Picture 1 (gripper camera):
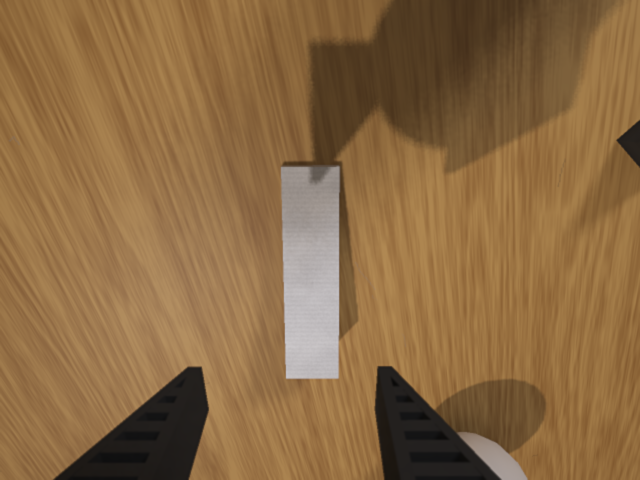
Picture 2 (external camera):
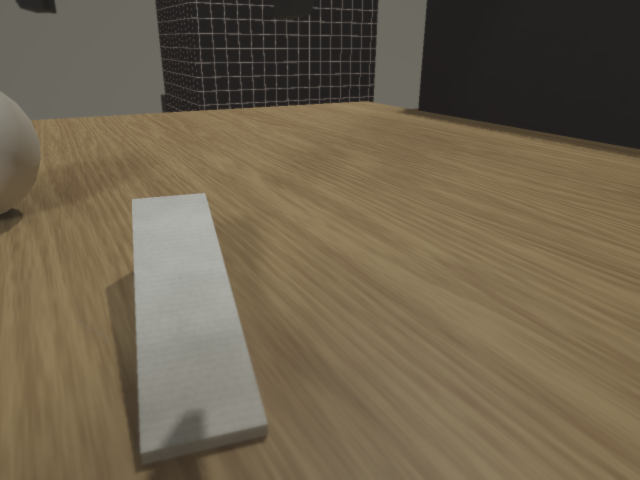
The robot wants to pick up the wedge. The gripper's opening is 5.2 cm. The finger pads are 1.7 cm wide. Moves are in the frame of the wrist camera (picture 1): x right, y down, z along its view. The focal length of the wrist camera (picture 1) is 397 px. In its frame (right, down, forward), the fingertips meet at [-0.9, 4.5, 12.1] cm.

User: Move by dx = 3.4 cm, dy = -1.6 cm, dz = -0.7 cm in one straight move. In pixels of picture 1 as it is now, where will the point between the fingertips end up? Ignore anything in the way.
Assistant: [407, 343]

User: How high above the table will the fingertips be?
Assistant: 8.5 cm

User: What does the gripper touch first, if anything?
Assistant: Nothing

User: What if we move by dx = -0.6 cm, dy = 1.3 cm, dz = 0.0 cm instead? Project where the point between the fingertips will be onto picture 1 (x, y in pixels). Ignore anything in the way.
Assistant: [272, 430]

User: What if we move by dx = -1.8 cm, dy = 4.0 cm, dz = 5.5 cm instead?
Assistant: [260, 431]

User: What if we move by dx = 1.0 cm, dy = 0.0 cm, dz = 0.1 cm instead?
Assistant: [324, 387]

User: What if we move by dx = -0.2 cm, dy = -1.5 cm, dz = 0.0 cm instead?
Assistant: [285, 337]

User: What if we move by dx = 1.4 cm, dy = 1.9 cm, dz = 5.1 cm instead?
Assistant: [331, 387]

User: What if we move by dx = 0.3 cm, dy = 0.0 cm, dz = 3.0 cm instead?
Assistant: [304, 358]
